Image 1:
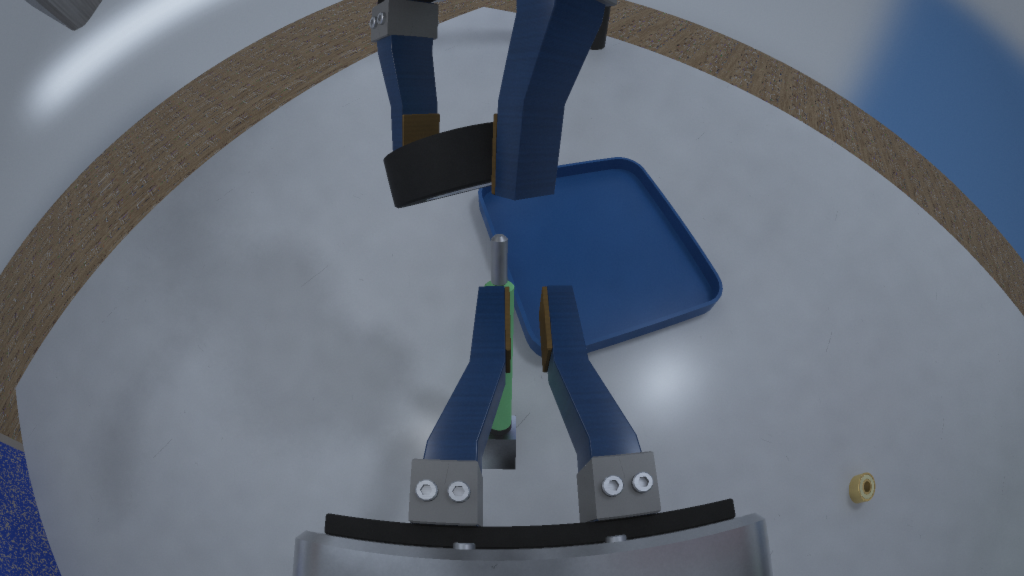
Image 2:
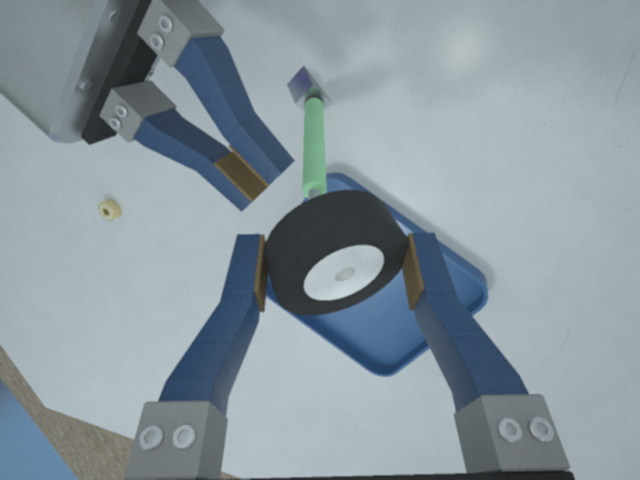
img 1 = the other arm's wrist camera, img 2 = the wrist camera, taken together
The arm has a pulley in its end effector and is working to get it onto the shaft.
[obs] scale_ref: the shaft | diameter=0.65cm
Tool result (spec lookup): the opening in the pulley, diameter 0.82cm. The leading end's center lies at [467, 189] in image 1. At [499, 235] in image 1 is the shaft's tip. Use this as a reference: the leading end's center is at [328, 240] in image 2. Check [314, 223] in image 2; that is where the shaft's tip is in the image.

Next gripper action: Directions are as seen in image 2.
Swing the pulley's tail end 19° left and 2° to the far side, pivoting on its leading end. Shift the pulley 6 mm left and 11 mm to the far side. Then guide it straight on.
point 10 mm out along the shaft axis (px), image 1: [499, 210]
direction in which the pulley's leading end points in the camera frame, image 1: [0.23, 0.94, 0.24]
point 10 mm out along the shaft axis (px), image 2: [314, 240]
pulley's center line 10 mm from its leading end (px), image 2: [337, 258]
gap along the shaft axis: 18 mm
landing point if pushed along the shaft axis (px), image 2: [327, 207]
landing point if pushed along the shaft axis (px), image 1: [468, 237]
